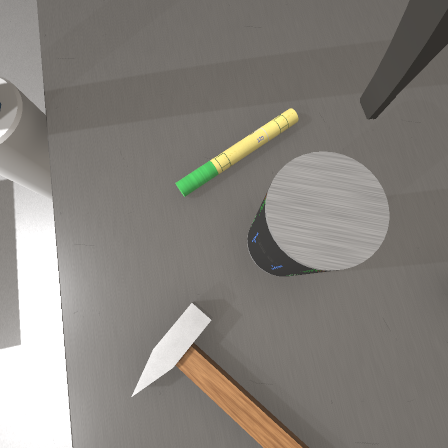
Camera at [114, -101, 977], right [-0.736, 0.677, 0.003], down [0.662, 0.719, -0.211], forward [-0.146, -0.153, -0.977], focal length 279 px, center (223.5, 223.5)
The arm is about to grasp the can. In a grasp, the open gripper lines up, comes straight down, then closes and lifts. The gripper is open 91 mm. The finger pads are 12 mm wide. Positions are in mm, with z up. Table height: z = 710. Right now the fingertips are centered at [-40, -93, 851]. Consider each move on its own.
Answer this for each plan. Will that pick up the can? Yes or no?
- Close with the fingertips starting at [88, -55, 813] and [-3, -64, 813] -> No
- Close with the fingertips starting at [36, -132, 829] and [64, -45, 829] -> Yes
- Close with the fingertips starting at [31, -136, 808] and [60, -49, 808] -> Yes
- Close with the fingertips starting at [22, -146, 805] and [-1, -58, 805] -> No
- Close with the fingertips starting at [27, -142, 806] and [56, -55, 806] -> Yes
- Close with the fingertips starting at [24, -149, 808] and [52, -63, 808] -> No
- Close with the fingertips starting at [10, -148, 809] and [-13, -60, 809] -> No
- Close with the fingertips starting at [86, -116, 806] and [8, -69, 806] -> Yes
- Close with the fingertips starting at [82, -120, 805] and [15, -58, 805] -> Yes
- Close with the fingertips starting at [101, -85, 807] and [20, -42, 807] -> No
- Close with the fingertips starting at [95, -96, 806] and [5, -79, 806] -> Yes
